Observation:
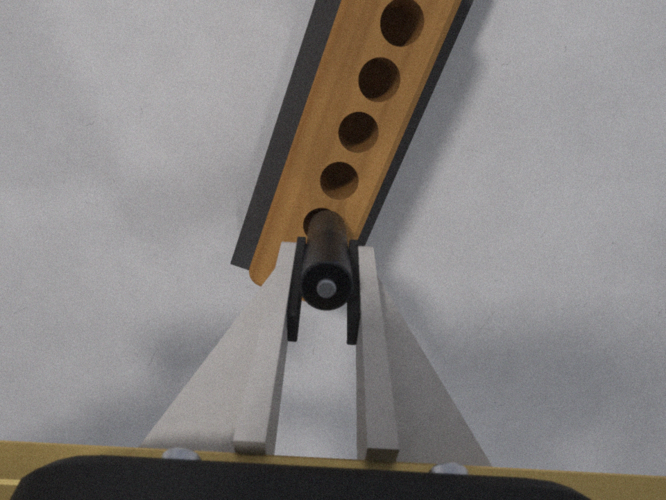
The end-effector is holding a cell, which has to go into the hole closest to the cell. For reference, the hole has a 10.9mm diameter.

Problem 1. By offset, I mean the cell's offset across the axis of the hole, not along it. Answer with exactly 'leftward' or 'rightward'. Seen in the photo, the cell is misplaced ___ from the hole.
rightward

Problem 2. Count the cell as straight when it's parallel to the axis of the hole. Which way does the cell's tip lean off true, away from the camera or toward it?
Away

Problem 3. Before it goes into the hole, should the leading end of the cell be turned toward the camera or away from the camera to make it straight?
toward

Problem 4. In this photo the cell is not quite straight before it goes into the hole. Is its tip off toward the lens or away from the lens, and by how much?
Away from the lens, 4.3°
